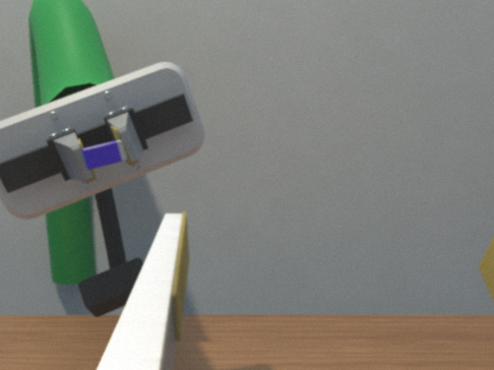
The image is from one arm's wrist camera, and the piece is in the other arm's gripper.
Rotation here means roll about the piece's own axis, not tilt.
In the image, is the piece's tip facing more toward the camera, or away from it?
toward

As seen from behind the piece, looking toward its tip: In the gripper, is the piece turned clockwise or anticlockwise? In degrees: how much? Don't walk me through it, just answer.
anticlockwise, 7°

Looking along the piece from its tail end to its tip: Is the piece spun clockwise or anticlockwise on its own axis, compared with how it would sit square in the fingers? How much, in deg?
anticlockwise, 7°
